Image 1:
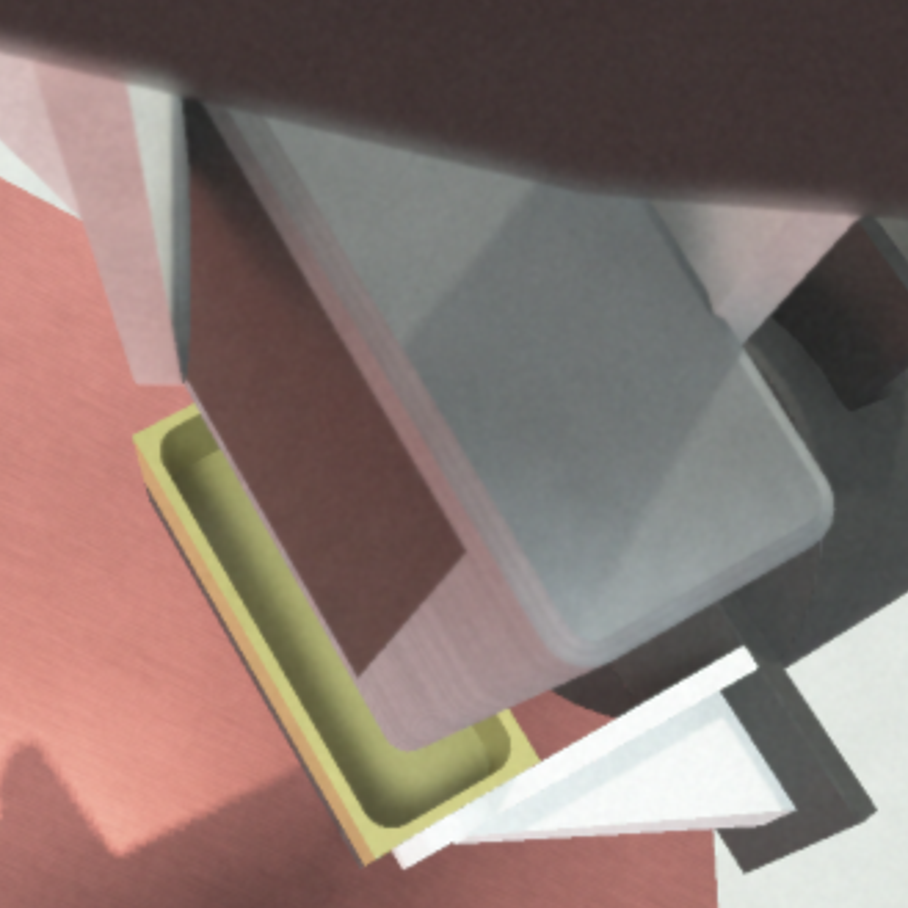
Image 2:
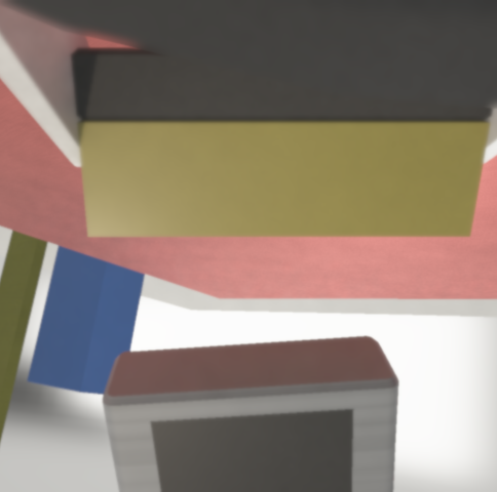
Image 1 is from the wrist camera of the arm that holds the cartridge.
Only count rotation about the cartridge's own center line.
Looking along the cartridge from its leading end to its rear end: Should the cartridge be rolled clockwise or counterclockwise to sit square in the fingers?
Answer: counterclockwise

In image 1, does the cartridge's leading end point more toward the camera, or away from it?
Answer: away
